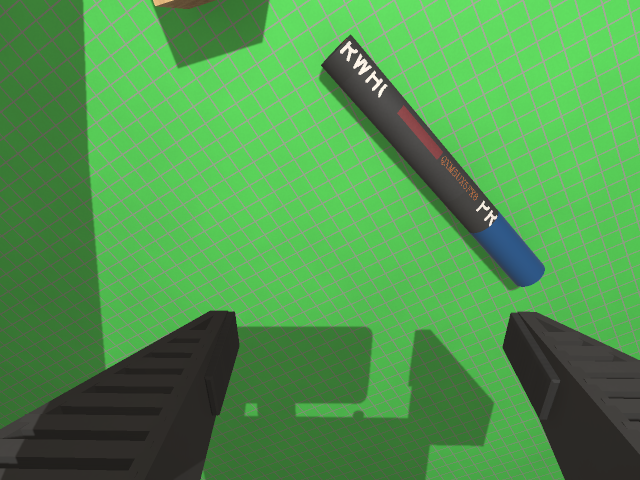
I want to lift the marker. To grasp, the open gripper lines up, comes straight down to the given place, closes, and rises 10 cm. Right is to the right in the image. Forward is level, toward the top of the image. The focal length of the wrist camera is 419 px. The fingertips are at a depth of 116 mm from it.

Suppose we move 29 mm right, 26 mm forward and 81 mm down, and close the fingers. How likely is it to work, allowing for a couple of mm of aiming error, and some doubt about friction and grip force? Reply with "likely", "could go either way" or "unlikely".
unlikely

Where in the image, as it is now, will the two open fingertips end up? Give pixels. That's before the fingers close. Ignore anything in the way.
(340, 155) and (519, 153)

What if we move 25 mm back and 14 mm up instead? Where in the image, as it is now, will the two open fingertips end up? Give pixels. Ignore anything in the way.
(235, 431) and (505, 435)

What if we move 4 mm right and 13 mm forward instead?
(248, 288) and (531, 289)

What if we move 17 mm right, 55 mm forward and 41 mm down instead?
(305, 101) and (552, 98)

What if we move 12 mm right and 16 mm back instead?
(283, 371) and (536, 373)

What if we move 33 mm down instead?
(256, 267) and (471, 267)
